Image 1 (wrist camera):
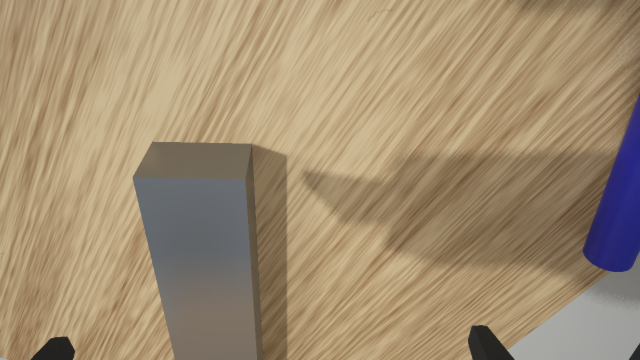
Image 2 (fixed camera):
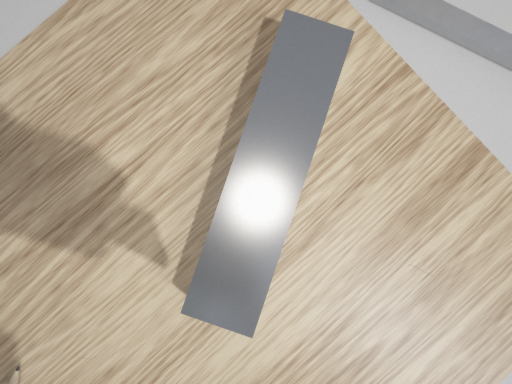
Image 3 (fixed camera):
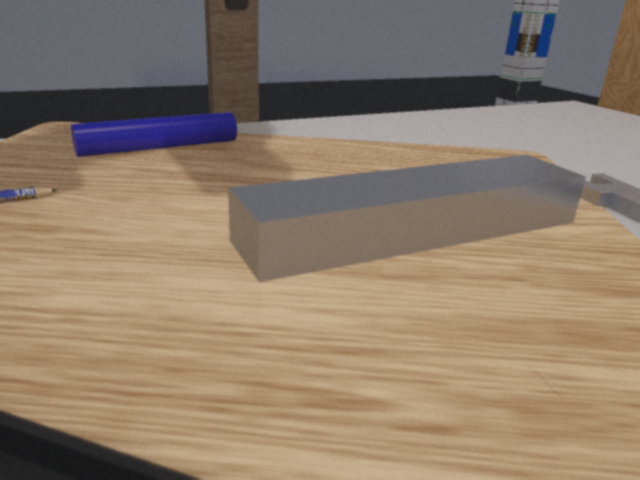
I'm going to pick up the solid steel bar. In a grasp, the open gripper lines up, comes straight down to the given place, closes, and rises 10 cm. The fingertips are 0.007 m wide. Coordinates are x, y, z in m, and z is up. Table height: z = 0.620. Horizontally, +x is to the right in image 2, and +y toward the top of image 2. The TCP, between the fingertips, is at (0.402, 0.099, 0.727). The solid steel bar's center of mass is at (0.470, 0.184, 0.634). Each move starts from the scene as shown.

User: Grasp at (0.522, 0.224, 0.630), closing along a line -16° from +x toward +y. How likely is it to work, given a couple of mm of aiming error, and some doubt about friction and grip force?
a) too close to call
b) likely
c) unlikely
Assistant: c

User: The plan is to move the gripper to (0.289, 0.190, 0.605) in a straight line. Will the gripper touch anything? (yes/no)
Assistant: yes

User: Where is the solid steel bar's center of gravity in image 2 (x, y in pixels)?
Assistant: (268, 172)

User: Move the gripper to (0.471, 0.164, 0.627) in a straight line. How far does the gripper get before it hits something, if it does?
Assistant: All the way
